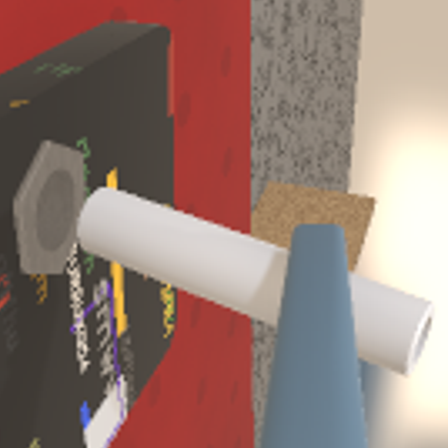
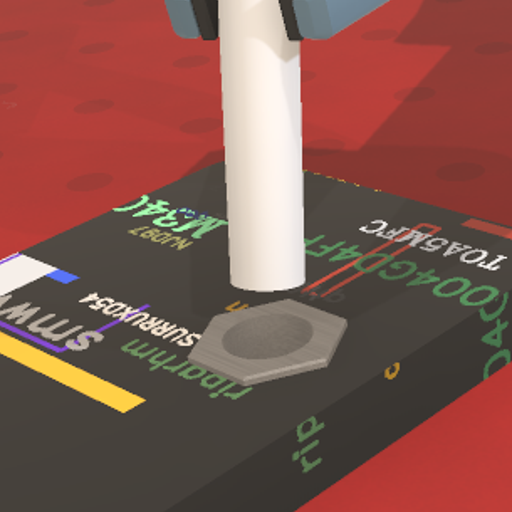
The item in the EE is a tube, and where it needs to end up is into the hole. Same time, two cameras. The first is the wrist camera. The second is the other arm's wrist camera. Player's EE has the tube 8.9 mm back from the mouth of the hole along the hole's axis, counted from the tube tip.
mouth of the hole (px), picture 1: x=56, y=210
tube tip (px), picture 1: x=98, y=219
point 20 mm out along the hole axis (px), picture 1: x=163, y=227
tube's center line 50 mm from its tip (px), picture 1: x=379, y=324
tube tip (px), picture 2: x=268, y=281
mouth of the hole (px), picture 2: x=267, y=336
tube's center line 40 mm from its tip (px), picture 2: x=258, y=1
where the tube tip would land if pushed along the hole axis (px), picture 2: x=276, y=332
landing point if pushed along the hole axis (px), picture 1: x=52, y=211
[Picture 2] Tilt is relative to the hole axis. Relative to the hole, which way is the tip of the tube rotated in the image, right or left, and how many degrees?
Left, 7 degrees
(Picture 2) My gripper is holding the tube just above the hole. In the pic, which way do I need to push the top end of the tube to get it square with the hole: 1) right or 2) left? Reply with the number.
2
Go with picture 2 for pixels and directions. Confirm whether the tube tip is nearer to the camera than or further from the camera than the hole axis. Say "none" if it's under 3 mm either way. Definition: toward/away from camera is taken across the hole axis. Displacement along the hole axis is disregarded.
none
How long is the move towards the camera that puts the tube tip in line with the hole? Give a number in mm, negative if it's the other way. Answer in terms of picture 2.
1
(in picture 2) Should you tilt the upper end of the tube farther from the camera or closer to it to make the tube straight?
closer
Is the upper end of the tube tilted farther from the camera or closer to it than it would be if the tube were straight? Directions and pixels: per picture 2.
farther
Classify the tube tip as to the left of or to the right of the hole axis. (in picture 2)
right
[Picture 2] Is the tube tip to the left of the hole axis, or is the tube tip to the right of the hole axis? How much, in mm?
right, 1 mm
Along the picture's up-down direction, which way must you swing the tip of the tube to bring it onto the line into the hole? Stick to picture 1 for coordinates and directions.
Downward
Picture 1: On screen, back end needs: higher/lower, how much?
Higher, 9°
